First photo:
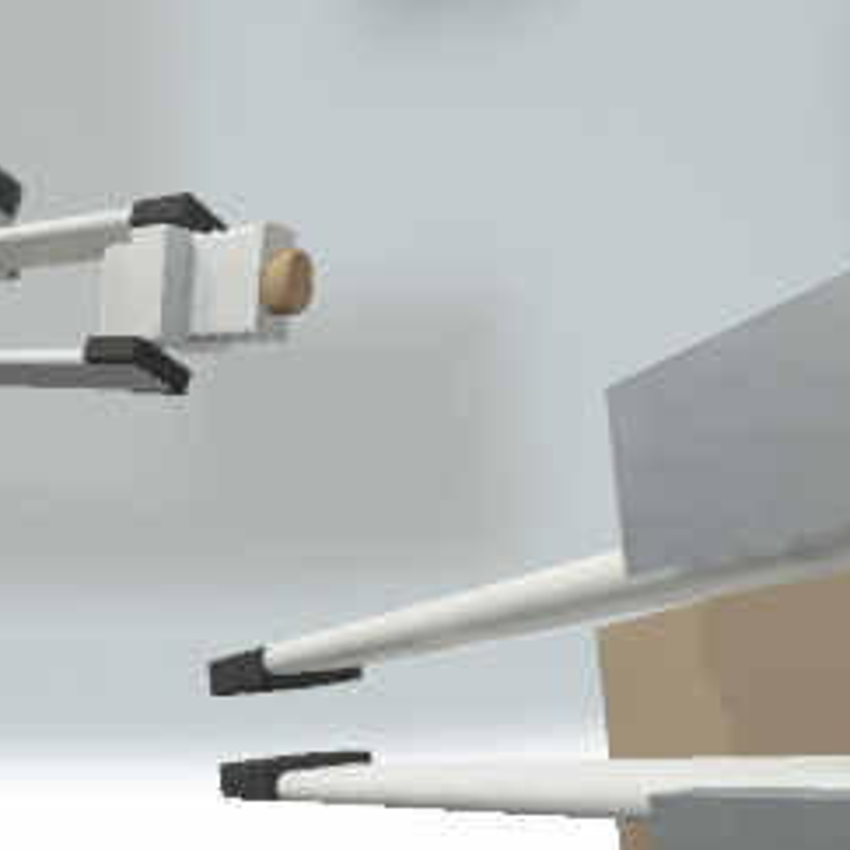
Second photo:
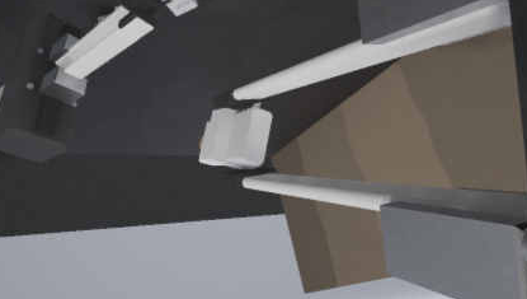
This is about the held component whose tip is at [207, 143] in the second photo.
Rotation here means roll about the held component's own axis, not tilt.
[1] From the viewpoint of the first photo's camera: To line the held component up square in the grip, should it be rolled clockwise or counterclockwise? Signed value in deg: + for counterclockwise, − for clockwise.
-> -20
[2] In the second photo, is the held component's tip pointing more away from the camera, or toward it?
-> Away
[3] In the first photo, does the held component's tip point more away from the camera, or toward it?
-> Toward
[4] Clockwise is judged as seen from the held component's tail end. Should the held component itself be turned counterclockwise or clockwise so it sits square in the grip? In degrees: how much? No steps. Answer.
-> 20° counterclockwise
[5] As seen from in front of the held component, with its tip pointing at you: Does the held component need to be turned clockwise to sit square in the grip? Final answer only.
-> Yes
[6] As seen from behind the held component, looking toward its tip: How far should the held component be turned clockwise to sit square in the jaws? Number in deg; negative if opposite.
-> -20
